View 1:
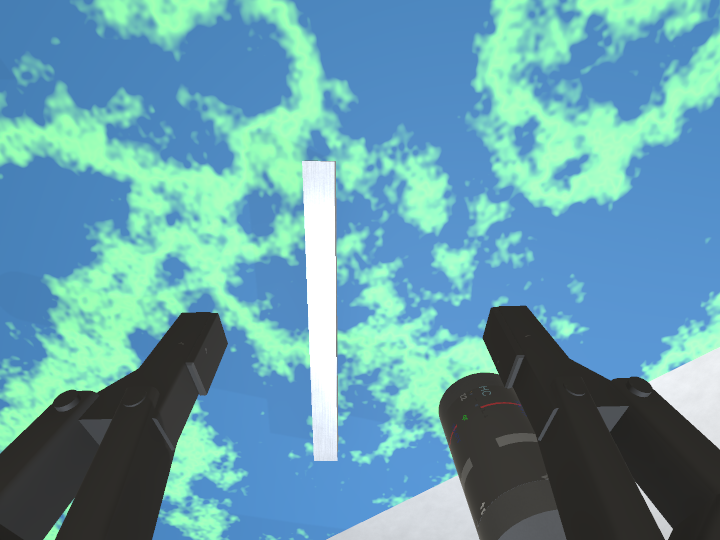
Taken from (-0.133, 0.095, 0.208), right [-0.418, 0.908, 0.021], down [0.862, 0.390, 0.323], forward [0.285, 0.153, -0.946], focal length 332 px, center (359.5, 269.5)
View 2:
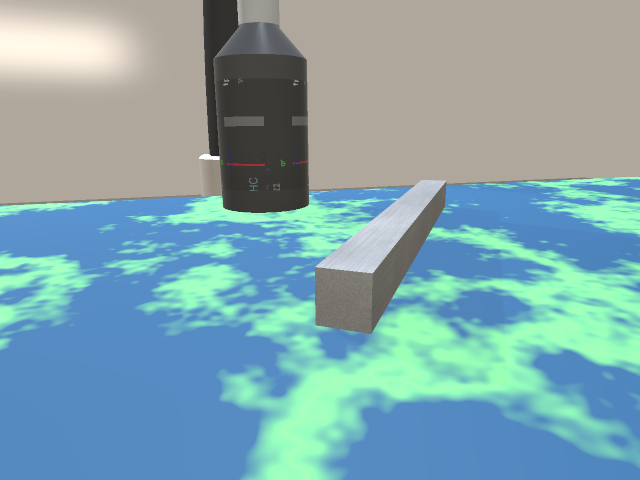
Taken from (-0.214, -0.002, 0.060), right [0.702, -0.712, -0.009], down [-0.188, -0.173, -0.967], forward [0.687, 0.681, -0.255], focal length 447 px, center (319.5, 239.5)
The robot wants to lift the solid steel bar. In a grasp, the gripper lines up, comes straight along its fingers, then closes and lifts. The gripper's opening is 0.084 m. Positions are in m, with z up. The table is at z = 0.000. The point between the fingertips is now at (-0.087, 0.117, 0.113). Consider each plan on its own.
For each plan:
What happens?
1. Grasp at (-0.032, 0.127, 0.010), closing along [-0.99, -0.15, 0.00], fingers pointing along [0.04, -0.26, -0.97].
A finger hits the solid steel bar on the way in.
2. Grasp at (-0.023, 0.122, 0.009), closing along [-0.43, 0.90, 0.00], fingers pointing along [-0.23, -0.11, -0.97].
It's held firmly, and lifts cleanly.
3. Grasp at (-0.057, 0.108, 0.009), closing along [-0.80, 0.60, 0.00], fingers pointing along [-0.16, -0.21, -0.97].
It swings in the fingers, since they grip too far from its center of mass.
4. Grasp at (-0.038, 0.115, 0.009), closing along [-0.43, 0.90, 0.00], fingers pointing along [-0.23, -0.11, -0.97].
It's held firmly, and lifts cleanly.
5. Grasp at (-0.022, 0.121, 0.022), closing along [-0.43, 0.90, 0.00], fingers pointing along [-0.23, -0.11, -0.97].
The fingers miss it, and close on air.
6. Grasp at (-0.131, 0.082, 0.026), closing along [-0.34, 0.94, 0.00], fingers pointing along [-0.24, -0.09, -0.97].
The fingers miss it, and close on air.
